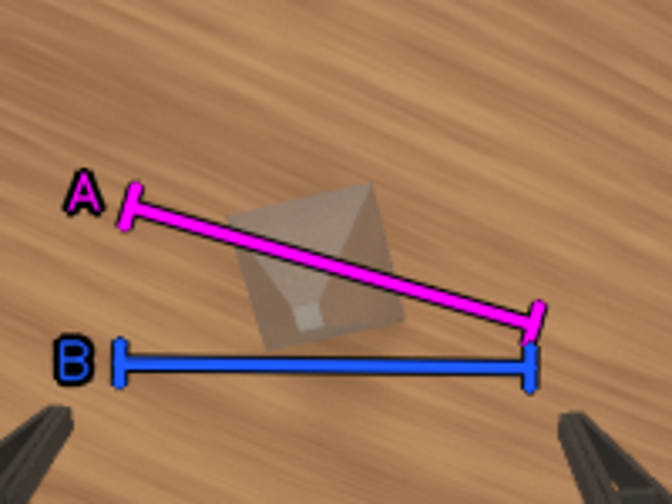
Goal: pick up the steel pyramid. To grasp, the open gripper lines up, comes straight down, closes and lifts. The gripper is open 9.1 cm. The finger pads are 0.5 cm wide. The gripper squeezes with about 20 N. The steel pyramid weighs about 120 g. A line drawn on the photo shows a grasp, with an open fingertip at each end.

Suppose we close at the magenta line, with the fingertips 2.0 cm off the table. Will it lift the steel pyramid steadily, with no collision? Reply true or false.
false
